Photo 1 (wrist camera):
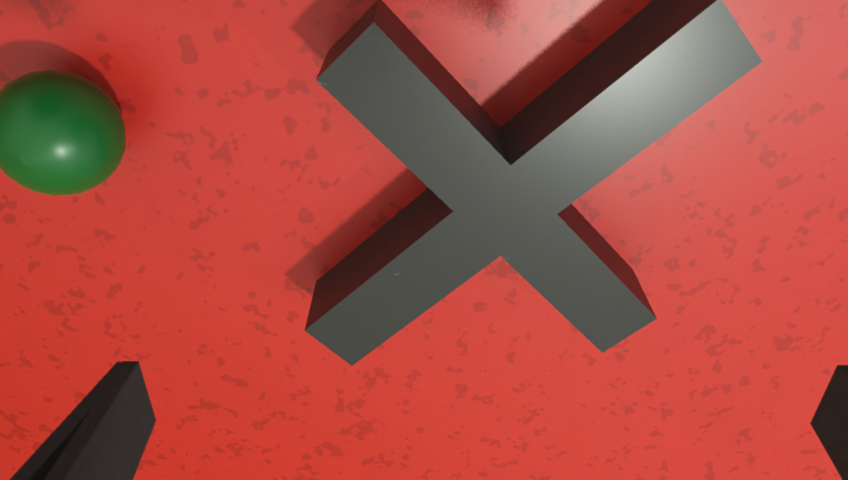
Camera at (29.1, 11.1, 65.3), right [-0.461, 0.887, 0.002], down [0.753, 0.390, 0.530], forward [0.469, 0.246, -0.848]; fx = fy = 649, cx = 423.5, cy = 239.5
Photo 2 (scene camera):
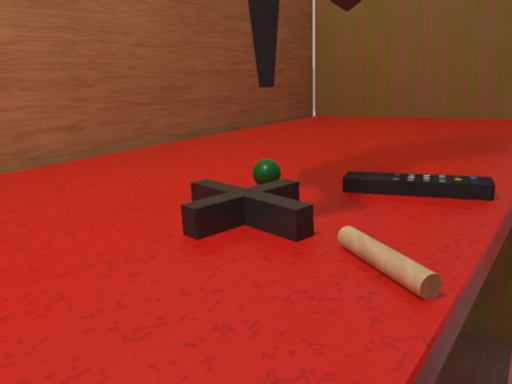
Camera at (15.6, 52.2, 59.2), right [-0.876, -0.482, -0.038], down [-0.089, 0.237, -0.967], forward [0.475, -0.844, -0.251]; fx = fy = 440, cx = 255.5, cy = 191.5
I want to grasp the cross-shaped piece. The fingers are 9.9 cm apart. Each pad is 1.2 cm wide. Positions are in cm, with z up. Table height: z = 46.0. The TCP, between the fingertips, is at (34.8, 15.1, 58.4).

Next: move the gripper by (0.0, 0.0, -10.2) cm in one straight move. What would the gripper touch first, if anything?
The cross-shaped piece
